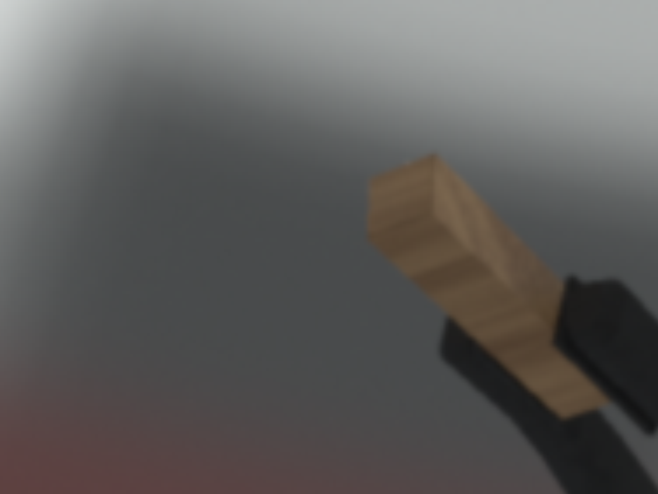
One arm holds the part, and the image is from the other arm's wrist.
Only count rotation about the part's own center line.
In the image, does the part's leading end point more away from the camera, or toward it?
Toward
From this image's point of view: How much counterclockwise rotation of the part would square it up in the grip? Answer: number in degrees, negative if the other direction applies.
-14
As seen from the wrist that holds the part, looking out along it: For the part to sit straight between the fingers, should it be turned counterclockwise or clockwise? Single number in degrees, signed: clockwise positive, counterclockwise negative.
-14
